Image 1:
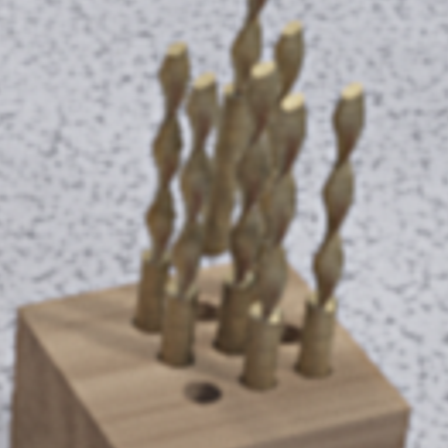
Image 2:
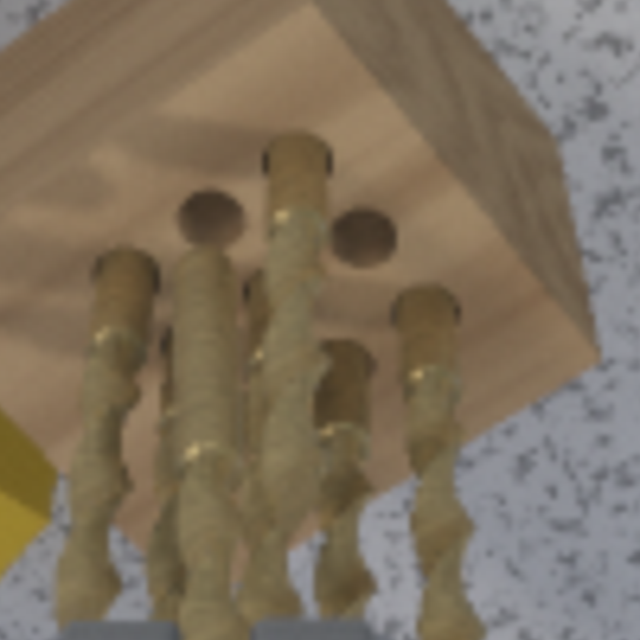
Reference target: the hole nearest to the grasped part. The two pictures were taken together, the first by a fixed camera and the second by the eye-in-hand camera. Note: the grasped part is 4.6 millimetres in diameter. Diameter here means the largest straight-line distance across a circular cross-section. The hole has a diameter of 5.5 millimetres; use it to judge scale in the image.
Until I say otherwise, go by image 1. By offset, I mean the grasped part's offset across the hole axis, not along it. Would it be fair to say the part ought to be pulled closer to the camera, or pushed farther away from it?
pulled
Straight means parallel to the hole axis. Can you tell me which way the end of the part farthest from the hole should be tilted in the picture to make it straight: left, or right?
Left
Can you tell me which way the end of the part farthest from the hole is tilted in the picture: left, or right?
Right
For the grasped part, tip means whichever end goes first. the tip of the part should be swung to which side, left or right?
right
